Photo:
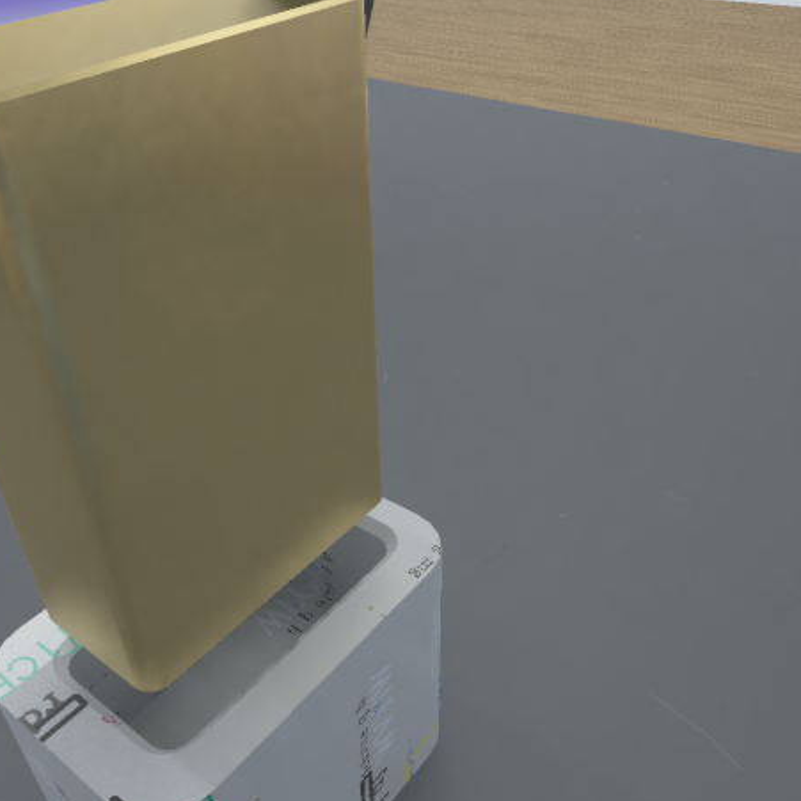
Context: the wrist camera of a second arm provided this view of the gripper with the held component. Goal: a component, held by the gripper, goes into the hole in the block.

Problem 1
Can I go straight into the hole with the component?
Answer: Yes. It's lined up and straight, so guide it straight in.
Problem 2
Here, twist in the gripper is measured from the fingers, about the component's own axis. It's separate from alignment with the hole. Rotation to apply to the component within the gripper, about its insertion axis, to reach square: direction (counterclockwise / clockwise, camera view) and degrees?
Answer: counterclockwise, 3.1°
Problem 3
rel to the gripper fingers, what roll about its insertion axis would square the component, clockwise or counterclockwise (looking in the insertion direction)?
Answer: counterclockwise
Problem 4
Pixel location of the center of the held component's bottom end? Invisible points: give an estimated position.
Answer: (226, 551)
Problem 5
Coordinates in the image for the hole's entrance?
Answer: (235, 595)
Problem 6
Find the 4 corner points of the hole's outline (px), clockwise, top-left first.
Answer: (54, 658), (284, 481), (395, 539), (167, 752)
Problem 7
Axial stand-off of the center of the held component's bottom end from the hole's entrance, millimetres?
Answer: 10.9 mm
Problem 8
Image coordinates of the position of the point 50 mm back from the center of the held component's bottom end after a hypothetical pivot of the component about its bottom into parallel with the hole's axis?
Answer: (171, 279)
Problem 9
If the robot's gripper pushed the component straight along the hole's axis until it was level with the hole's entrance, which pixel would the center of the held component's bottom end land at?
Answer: (235, 595)
